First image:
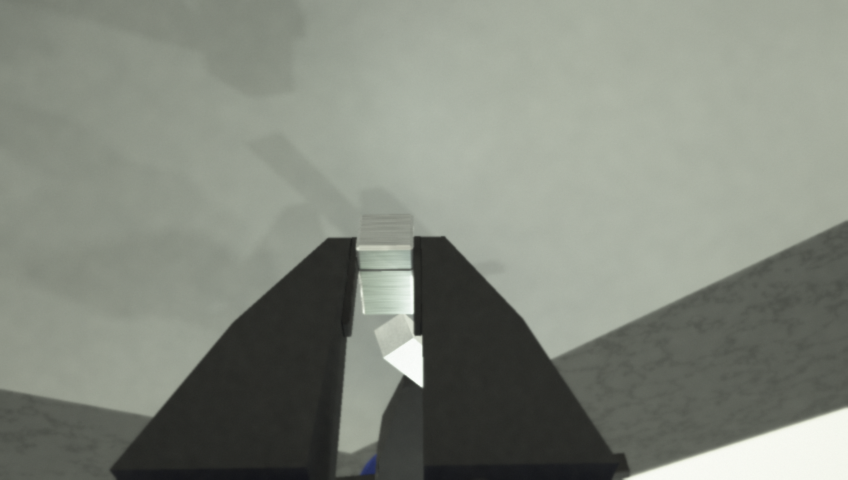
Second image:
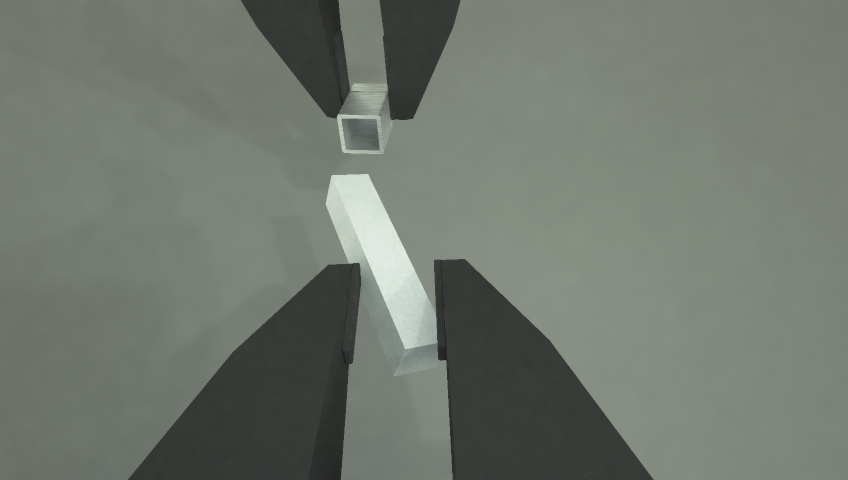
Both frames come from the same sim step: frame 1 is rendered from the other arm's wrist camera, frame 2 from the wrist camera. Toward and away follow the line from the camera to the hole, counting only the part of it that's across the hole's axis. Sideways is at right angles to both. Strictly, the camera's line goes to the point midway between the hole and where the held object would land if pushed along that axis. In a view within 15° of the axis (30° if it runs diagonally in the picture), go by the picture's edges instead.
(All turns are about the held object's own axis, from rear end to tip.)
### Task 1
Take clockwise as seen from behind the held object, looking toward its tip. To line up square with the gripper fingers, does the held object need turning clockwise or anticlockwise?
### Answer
anticlockwise

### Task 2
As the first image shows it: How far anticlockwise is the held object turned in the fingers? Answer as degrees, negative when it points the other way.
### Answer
19
